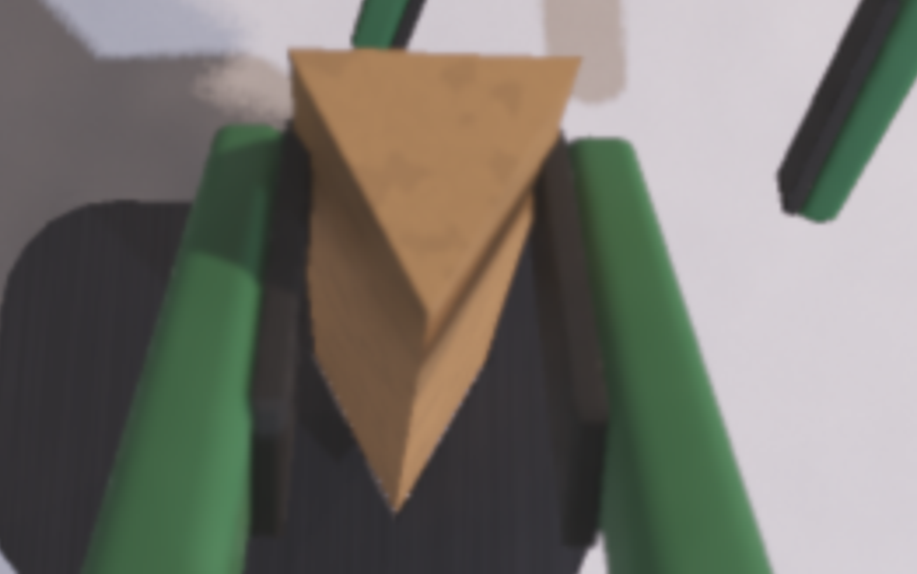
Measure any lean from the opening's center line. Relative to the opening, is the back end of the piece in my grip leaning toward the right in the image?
Yes
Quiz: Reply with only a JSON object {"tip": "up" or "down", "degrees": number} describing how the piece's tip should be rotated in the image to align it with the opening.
{"tip": "up", "degrees": 8}
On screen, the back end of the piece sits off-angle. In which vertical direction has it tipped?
Up
